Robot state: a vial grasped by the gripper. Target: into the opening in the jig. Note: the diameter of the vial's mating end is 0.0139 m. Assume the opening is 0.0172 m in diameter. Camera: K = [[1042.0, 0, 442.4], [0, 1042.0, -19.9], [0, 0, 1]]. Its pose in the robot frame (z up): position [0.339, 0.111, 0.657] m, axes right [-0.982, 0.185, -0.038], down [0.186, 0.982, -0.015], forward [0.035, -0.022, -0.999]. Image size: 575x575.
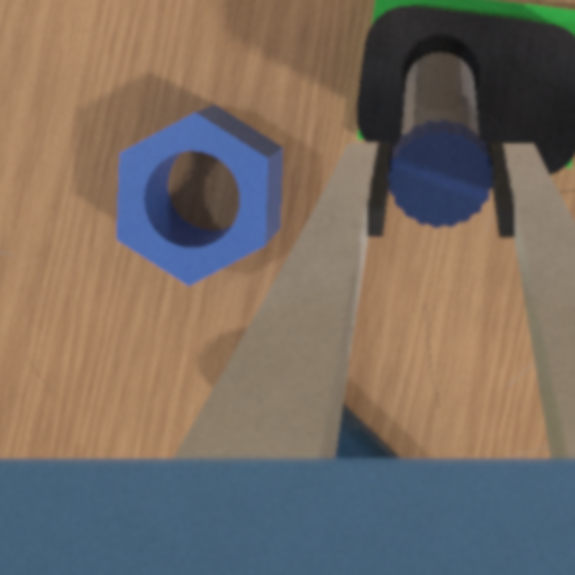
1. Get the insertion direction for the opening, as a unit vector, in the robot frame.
[0.00, 0.00, -1.00]

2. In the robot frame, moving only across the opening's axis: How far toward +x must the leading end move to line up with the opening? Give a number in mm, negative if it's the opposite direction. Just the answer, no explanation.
0.7

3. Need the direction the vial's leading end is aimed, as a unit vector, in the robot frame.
[-0.01, -0.28, -0.96]

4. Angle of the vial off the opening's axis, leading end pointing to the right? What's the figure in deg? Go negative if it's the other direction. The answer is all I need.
-2

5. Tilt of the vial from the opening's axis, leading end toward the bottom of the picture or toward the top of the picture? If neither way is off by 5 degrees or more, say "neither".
up

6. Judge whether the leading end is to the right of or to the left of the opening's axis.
right

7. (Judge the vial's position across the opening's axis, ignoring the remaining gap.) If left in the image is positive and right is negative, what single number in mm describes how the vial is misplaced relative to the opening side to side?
-0.7 mm

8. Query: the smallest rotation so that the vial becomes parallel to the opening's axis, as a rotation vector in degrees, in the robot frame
[16, -1, 0]

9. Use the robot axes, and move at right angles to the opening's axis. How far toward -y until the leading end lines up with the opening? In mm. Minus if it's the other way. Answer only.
0.4
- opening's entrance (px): (440, 74)
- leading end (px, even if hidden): (440, 83)
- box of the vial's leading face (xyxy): [409, 54, 470, 111]
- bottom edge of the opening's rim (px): (440, 112)
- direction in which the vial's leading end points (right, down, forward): [0.00, -0.26, 0.97]
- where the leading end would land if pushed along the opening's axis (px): (443, 75)
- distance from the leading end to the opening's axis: 0.8 mm
